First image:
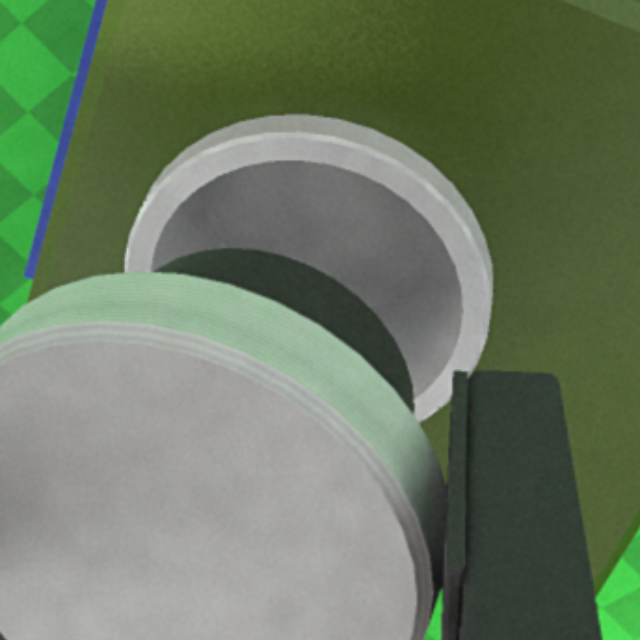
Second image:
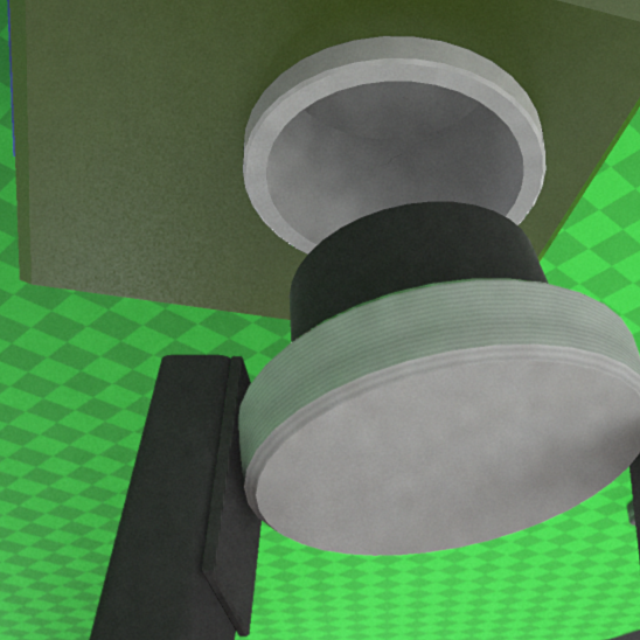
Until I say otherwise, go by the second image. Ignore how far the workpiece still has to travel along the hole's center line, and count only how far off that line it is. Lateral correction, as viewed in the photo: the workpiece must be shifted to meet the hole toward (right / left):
Left
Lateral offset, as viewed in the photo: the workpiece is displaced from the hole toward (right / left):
Right
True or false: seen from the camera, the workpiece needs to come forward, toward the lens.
True
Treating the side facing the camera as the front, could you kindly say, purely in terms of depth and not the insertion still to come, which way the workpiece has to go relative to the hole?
Toward the front
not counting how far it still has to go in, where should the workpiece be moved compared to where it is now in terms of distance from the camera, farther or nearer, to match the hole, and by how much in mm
nearer, 1 mm
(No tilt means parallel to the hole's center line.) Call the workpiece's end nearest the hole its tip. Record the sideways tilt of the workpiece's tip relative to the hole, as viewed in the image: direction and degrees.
Left, 8°
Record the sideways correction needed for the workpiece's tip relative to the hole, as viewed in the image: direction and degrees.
Right, 8°
